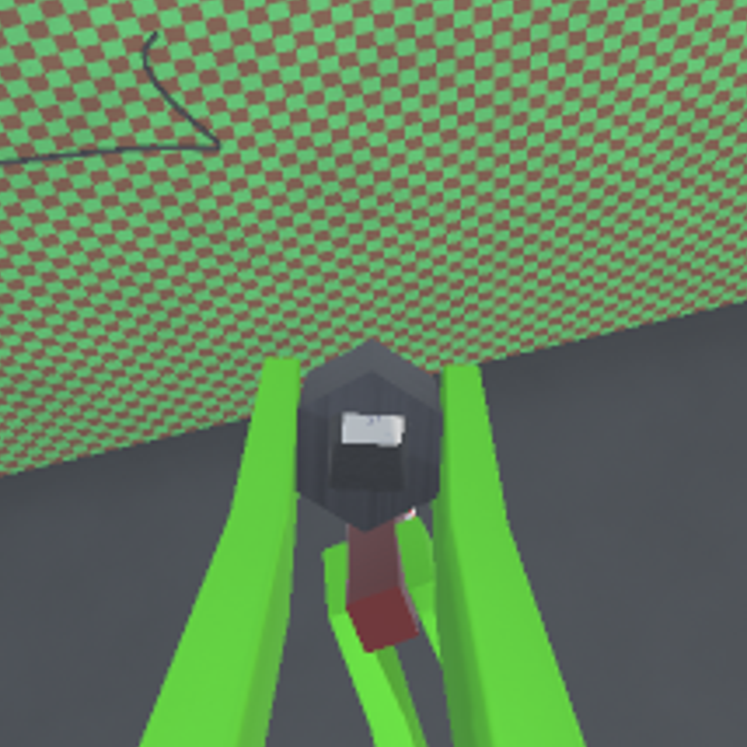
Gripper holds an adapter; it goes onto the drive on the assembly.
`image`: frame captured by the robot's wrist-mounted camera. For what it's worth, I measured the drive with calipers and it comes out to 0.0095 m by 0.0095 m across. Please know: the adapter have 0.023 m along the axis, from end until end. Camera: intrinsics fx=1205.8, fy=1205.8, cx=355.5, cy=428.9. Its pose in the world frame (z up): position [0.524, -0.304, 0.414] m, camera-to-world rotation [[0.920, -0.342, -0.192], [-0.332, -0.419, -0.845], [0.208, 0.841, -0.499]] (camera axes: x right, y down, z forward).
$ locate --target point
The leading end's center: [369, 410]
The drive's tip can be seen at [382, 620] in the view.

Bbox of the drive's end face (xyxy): [344, 585, 419, 654]
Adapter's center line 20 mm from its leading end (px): [368, 447]
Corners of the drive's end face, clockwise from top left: [344, 605], [399, 585], [419, 635], [365, 654]
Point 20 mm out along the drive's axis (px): [384, 680]
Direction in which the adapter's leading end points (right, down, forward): [0.02, -0.25, 0.97]
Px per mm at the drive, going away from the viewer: 5.6
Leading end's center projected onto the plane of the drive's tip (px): [368, 389]
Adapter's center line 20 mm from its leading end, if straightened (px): [370, 452]
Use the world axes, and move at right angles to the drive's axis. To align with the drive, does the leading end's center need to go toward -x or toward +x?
-x
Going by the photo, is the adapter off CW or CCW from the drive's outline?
It's off 24° CW.
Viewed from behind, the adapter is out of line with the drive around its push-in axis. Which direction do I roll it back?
Counterclockwise
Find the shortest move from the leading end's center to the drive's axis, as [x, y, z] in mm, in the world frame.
[-12.7, -25.6, 26.2]
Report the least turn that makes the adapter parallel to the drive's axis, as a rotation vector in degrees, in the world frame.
[2, 0, 0]
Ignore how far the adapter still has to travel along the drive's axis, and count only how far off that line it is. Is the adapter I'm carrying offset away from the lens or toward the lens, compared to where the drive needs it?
It's offset toward the lens.
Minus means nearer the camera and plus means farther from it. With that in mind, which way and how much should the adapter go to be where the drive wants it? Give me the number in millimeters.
+38.7 mm
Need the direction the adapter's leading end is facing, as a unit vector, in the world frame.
[-0.09, -0.72, -0.69]
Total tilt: 2°
